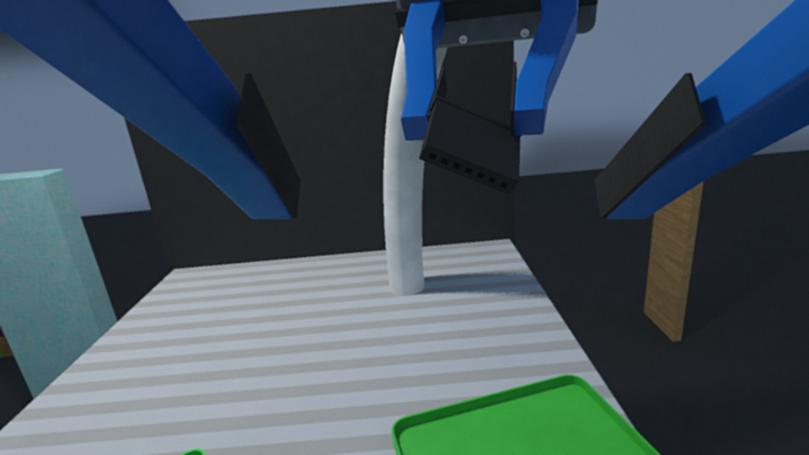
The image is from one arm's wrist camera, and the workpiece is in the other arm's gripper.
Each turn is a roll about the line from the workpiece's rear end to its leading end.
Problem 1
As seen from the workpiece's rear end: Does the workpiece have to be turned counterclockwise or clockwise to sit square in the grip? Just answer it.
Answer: Clockwise
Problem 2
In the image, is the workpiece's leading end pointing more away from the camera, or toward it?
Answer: Toward
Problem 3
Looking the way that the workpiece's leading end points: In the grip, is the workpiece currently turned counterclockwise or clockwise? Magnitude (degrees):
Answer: 30 degrees counterclockwise
